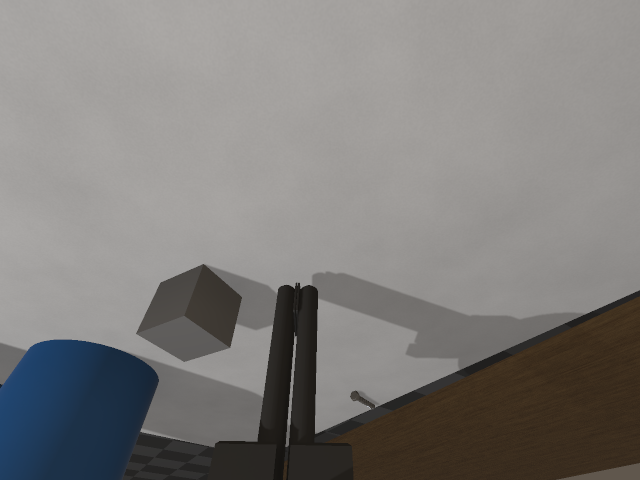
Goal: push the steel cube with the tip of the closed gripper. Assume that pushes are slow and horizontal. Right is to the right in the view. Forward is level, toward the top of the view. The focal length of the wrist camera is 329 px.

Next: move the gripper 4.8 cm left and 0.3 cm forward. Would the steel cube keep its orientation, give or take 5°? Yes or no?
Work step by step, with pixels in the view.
The push goes from [298, 296] to [192, 291].
In the view, it goes mostly left.
The center of mass is at [193, 313].
The push's line passes above the center of mass.
Pushing left, above the center of mass, turns it counterclockwise.
Answer: No
